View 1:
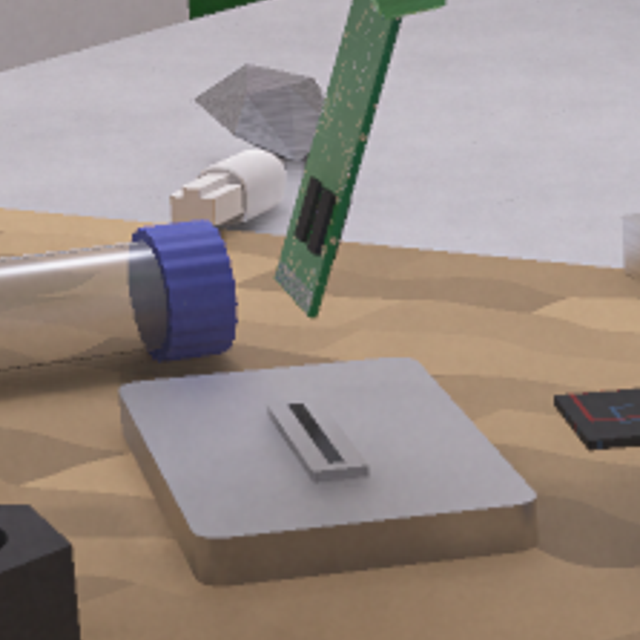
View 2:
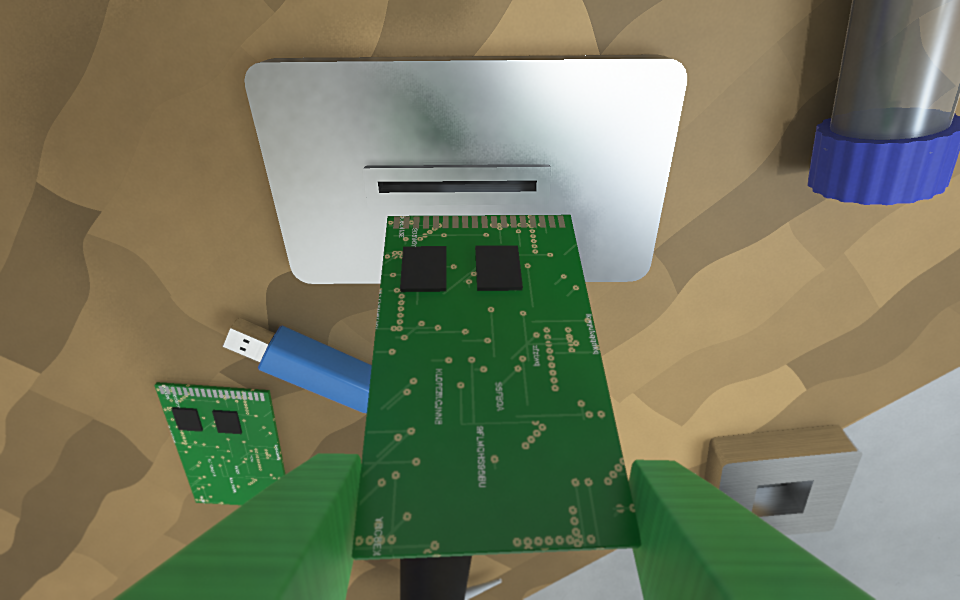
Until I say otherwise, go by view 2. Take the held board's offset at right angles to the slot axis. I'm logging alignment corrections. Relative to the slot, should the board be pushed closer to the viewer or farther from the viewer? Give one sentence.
It should be pushed farther from the viewer.
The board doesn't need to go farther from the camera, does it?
Yes, it does.
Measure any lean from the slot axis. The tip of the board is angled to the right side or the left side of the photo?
It is angled to the left side.
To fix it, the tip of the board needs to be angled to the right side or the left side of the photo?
It needs to be angled to the right side.
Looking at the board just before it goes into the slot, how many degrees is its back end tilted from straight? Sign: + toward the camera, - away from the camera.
-20°
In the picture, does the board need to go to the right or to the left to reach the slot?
It needs to go to the left.
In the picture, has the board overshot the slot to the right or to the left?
It has overshot to the right.
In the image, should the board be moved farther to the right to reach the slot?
No
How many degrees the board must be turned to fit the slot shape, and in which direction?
2° counterclockwise
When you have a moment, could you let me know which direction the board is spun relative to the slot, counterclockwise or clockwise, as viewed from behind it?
Clockwise
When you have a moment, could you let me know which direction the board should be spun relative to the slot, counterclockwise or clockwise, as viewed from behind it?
Counterclockwise
